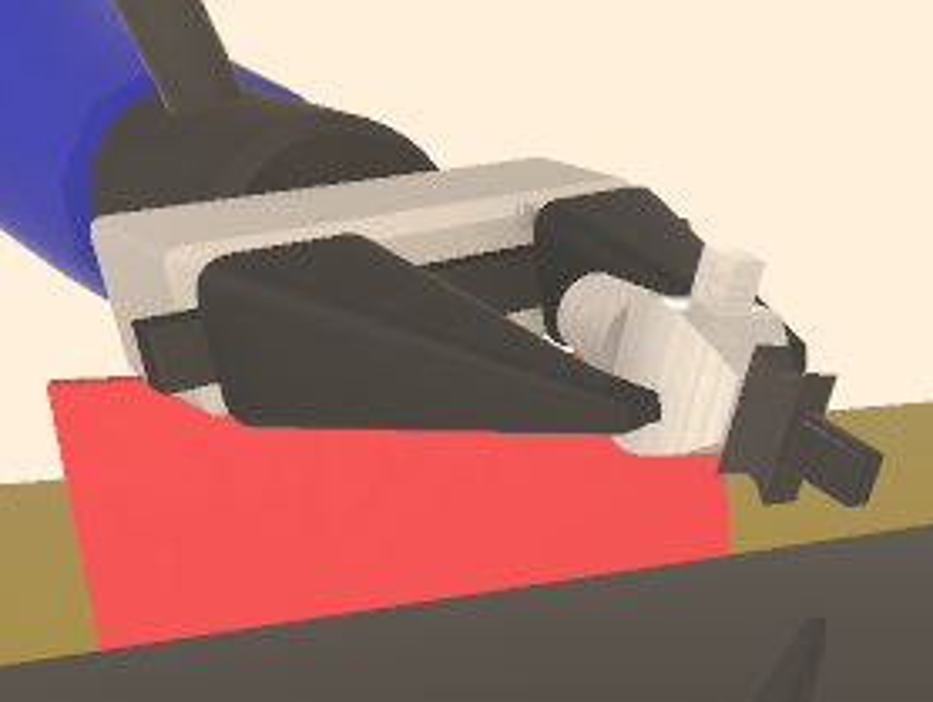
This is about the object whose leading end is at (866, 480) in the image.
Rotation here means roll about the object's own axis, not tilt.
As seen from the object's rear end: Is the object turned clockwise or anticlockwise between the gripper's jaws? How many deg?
16° anticlockwise
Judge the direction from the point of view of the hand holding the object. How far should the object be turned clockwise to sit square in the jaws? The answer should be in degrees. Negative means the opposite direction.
16
